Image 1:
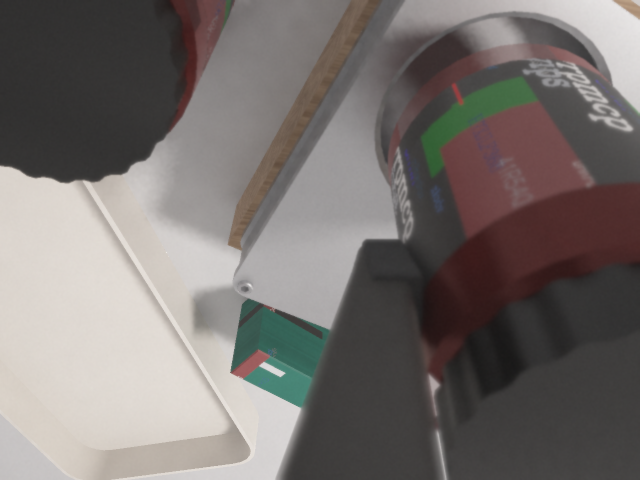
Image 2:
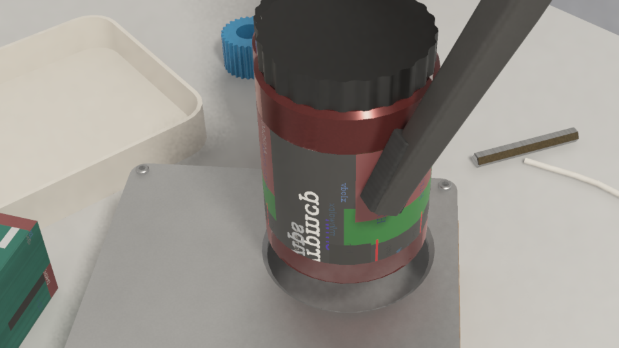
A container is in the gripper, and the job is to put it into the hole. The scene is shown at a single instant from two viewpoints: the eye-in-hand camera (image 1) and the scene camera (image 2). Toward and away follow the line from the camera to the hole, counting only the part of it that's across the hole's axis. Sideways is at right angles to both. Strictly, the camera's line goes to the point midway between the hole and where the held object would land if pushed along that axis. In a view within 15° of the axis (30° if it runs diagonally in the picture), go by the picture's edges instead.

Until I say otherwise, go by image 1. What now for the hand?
It's lined up and straight, so slide it straight in.
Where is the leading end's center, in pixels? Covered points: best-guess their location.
[498, 152]
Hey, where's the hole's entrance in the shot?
[491, 131]
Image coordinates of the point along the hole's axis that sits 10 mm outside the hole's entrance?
[498, 148]
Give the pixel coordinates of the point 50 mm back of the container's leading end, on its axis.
[552, 265]
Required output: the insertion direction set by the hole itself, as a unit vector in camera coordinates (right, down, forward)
[0.01, -0.63, 0.78]
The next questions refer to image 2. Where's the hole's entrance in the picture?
[347, 245]
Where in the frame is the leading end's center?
[346, 226]
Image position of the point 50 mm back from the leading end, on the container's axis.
[346, 131]
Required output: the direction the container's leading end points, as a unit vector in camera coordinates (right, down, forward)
[0.03, 0.74, 0.67]
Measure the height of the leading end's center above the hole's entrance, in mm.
11 mm
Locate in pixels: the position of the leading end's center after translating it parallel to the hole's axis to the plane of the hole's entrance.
[346, 245]
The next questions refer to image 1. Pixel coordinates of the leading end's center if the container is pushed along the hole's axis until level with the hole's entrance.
[490, 133]
